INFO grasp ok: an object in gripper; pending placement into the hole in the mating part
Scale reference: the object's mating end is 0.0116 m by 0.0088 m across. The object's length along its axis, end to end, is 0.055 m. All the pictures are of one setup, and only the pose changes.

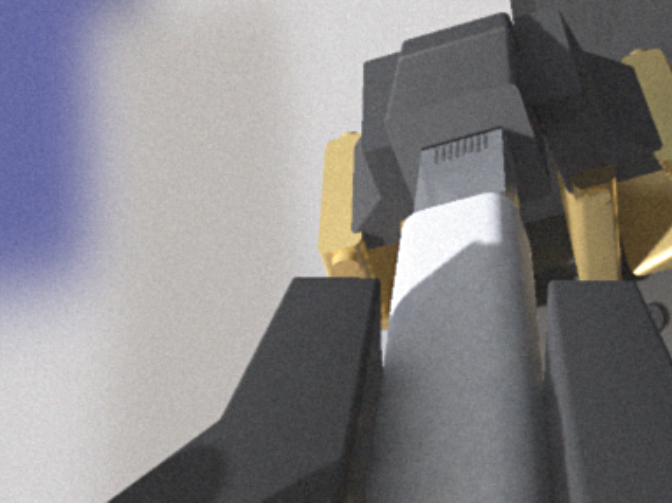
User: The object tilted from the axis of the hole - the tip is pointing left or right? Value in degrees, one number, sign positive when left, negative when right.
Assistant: 0

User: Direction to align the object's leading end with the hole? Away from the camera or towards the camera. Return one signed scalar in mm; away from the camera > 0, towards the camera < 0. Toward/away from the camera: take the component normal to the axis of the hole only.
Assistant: -0.1

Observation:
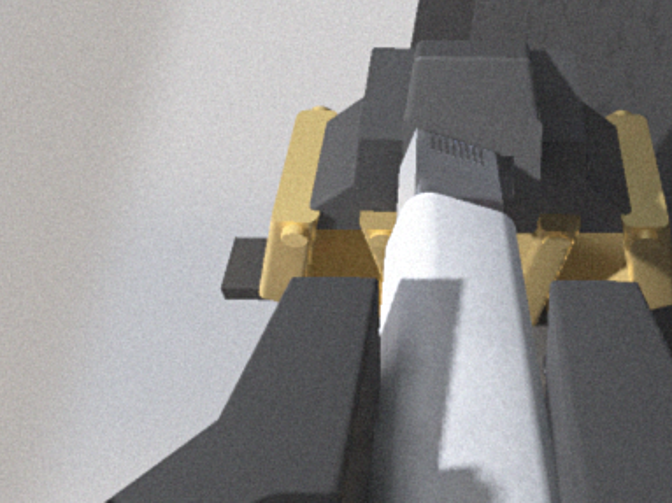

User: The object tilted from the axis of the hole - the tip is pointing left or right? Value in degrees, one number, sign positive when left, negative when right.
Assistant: 4

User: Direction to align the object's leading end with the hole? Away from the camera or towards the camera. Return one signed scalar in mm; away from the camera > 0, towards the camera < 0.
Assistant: 3.1

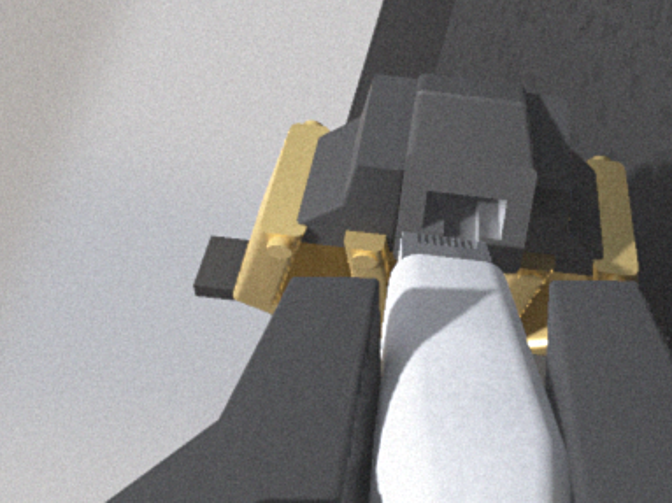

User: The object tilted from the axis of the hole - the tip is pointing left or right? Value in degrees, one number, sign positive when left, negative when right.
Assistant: 4

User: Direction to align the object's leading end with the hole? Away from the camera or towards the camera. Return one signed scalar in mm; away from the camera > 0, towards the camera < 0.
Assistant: -1.3

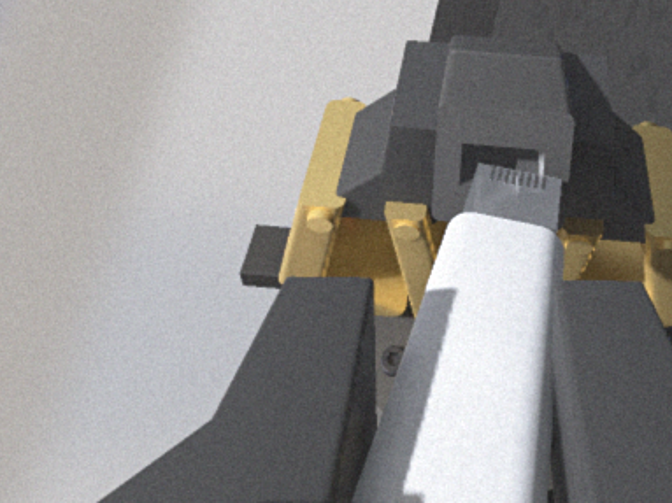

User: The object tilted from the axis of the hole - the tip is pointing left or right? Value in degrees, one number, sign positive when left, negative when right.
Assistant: -7

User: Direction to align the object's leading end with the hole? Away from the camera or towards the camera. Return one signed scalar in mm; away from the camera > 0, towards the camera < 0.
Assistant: -1.7

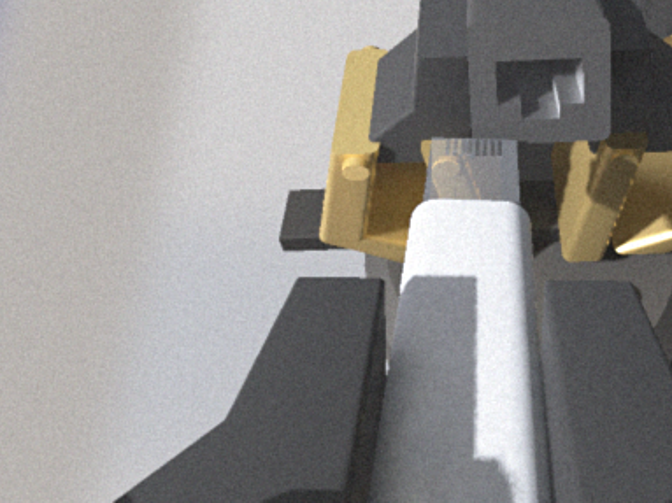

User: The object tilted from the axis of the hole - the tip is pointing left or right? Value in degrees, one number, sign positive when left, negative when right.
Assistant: -1

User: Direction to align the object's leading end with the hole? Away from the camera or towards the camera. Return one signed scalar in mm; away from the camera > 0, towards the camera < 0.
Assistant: -10.5

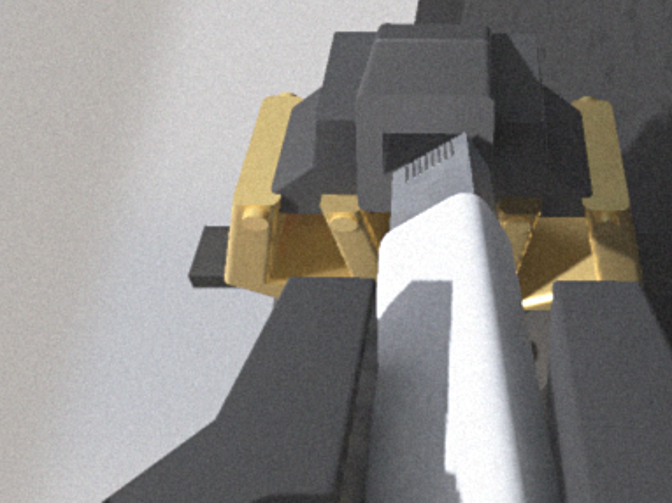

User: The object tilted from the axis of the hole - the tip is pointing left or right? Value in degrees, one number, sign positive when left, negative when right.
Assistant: 5

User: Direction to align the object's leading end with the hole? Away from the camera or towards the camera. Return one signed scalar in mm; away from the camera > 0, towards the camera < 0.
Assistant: -0.9

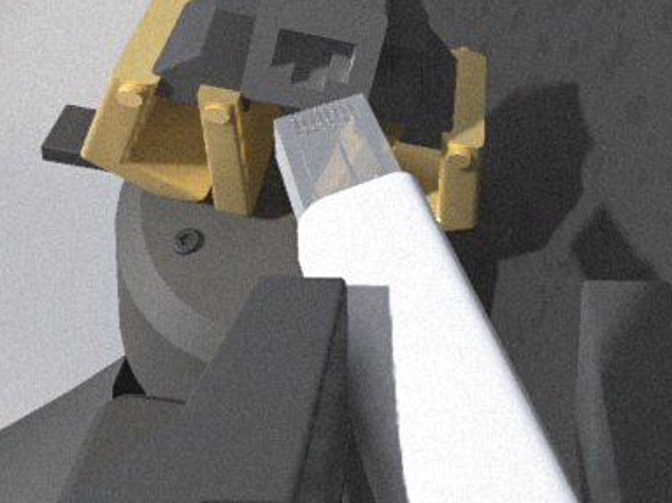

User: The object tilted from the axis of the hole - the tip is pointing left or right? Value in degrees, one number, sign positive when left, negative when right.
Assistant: 27

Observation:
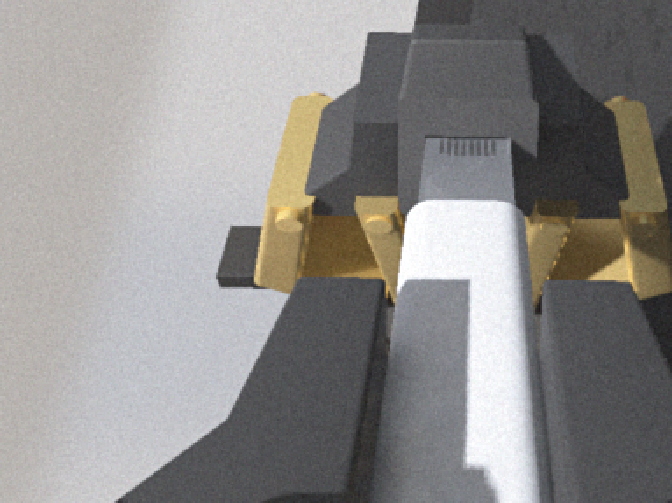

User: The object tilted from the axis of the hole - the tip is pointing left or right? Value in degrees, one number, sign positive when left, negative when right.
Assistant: 0

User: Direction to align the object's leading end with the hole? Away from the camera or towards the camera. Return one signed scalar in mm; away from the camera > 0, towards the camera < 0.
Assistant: 0.0
